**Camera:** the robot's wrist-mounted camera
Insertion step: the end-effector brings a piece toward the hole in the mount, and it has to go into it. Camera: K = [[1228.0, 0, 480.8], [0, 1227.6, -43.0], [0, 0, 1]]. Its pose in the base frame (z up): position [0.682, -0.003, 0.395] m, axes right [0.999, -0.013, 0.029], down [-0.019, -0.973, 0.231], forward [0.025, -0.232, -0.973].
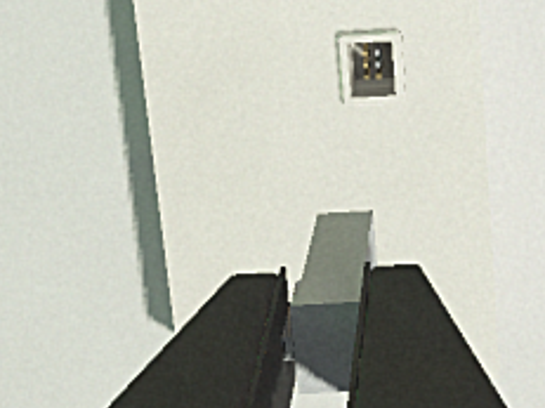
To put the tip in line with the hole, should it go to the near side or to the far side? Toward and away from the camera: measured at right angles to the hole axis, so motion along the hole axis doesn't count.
near side
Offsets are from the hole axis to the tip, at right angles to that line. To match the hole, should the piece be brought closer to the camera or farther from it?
Closer
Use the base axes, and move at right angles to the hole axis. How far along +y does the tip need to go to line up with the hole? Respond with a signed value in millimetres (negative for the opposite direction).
3.9
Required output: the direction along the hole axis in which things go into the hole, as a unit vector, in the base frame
[0.00, 0.00, -1.00]
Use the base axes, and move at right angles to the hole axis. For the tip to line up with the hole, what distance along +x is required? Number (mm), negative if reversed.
-0.2
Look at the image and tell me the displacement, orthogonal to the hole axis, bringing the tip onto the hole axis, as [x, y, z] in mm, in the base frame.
[-0.2, 3.9, 0.0]
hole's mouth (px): (371, 69)
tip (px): (348, 243)
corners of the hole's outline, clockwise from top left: (346, 43), (391, 40), (396, 95), (350, 98)
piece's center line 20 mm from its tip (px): (331, 333)
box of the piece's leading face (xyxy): [317, 209, 378, 277]
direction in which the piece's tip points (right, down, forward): [-0.02, -0.23, 0.97]
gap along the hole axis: 52.8 mm
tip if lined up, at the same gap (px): (345, 213)
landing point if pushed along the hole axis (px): (373, 92)
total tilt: 0°
